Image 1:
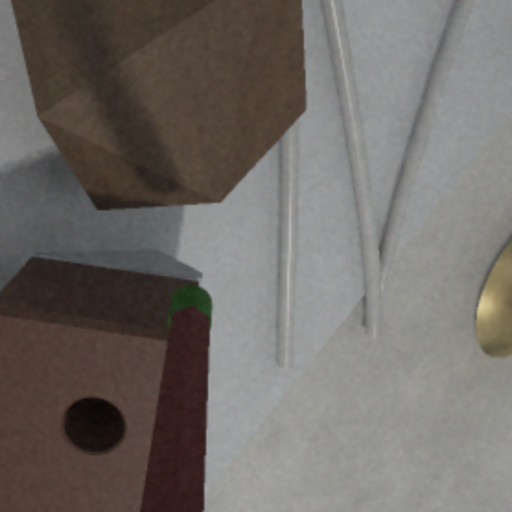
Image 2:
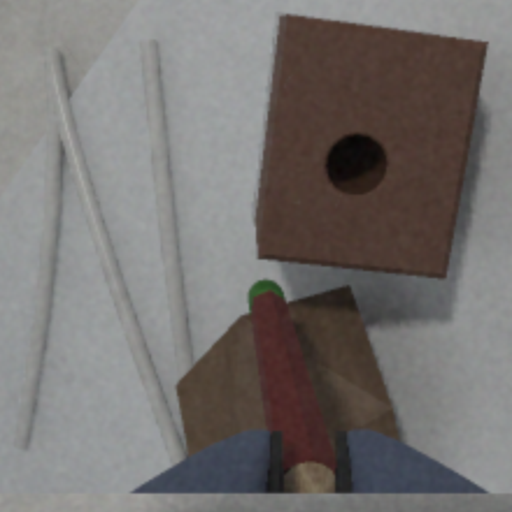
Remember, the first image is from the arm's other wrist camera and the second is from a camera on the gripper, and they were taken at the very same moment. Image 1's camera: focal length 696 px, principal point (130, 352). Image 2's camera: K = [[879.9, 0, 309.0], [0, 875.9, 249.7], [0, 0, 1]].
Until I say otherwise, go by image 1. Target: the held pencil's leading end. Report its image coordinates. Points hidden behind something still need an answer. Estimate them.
(191, 302)
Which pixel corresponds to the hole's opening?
(93, 426)
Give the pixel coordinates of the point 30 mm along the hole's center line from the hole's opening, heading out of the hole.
(72, 495)
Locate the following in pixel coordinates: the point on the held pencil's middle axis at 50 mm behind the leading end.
(179, 421)
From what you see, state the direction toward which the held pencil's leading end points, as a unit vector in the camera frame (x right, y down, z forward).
[0.12, -0.44, 0.89]
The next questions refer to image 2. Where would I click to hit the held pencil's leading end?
(265, 296)
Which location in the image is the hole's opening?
(357, 165)
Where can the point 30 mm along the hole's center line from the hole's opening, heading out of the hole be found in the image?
(374, 187)
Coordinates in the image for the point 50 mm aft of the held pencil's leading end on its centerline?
(278, 354)
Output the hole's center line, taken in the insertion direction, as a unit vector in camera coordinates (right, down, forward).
[-0.07, -0.25, 0.96]
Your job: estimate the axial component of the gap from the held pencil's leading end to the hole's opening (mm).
1.3 mm
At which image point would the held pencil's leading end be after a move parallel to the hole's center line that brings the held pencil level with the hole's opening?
(265, 294)
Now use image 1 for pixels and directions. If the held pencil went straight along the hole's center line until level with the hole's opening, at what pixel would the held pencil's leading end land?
(191, 300)
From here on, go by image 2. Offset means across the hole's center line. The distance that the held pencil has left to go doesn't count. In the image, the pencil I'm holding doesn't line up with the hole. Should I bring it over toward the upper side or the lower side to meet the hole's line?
upper
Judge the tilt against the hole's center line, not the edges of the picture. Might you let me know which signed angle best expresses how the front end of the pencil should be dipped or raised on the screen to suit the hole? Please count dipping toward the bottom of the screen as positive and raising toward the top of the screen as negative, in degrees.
-4°
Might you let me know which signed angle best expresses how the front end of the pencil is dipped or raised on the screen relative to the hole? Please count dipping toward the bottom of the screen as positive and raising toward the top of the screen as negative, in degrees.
+4°
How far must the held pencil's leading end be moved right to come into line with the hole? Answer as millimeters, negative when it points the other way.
22.9
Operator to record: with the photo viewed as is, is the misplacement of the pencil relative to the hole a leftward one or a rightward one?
Leftward
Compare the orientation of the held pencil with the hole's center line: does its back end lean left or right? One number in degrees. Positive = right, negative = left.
1
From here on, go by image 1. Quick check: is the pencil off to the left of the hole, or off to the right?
It's off to the right.
